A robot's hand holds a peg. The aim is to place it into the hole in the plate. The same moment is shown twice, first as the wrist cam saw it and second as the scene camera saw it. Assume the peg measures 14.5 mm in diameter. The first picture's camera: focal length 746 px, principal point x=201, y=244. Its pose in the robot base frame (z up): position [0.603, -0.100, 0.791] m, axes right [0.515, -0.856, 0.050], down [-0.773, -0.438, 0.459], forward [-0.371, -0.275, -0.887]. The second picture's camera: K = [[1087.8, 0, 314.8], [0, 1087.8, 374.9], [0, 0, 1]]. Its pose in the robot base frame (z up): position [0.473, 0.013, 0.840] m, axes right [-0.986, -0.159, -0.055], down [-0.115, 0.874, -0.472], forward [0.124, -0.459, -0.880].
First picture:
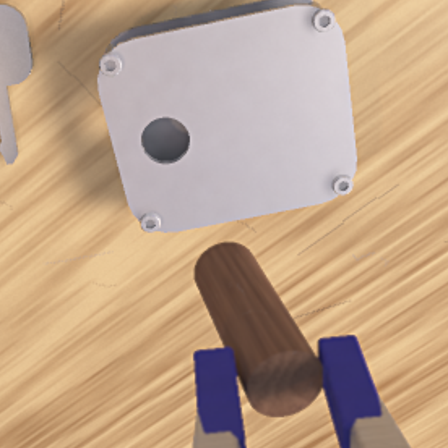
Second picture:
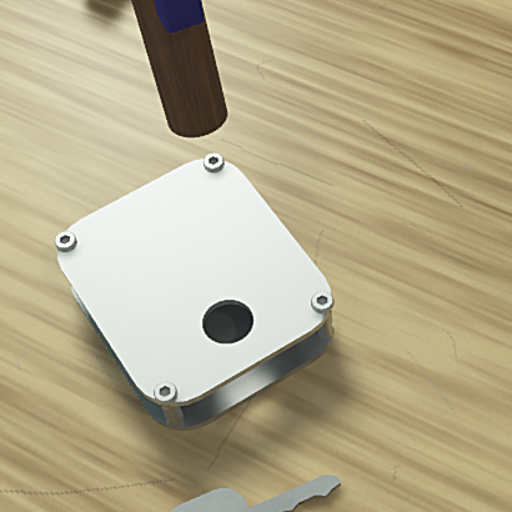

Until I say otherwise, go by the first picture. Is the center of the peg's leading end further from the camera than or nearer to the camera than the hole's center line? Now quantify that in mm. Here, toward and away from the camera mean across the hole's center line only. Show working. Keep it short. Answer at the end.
The first picture: tip at x=224, y=270, hole at x=165, y=141
The second picture: tip at x=197, y=117, hole at x=227, y=321
Let g be the gap along the axis, d the offset away from the first picture's camera, and s the offset to the right in the first picture
s ≈ 12.2 mm
In the first picture it looks 29.2 mm out along the axis: 0.33 g + 0.94 d - 0.08 s = 29.2
In the second picture it looks 48.5 mm out along the axis: 0.53 g + 0.18 d + 0.83 s = 48.5
Solving: g = 69.8 mm, d = 7.6 mm
Answer: 7.6 mm further
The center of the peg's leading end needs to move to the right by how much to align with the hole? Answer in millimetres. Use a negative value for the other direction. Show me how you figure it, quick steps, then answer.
Tip at x=224, y=270, hole at x=165, y=141
Gap along the axis ≈ 70.0 mm
Pushed straight in, it lands at x=207, y=159
Its miss has a component of 39.6 px to the right
Scale that way ≈ 3.26 px/mm
Offset = 39.6 / 3.26 = 12.1 mm
Answer: -12.1
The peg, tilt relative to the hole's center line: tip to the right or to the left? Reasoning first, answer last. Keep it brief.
Tip at x=224, y=270
30 mm back along its center line: x=264, y=344
If it were straight, that would be at x=237, y=347
The difference has a component of 27.6 px to the right
At about 5.25 px/mm, that's 27.6 / 5.25 = 5.3 mm
Its tail end leans asin(5.3 / 30) = 10° that way, so its tip points to the left
Answer: Left
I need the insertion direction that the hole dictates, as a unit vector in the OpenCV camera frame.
[-0.05, -0.46, 0.89]
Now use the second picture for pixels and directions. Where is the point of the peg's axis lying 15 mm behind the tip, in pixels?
x=183, y=64
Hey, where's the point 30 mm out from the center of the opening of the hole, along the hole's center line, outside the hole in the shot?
x=213, y=262
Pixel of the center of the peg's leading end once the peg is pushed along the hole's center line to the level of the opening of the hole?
x=233, y=280
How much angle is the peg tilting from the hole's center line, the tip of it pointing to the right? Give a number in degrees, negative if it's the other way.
2
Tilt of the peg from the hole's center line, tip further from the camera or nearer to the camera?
Nearer
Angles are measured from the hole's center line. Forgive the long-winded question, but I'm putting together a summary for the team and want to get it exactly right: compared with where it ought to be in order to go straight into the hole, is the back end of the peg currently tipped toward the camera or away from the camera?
Away
